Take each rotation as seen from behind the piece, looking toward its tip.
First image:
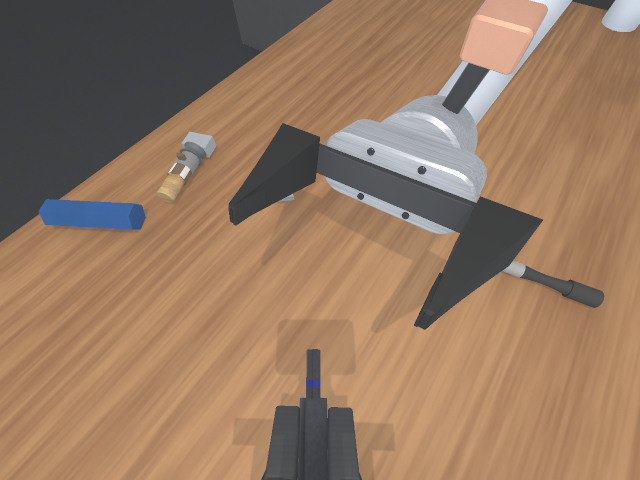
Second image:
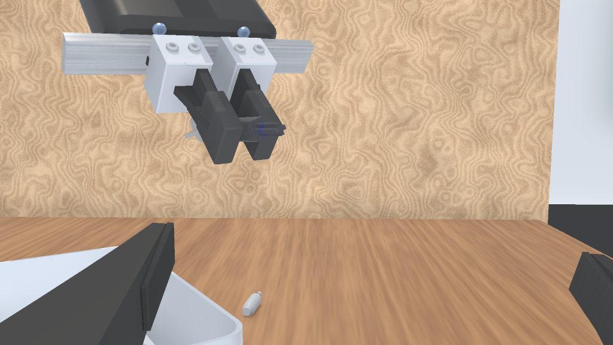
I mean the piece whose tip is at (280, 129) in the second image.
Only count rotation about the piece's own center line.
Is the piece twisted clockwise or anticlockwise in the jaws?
clockwise
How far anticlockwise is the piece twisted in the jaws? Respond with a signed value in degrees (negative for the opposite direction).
-18.9
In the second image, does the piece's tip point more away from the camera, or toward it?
toward
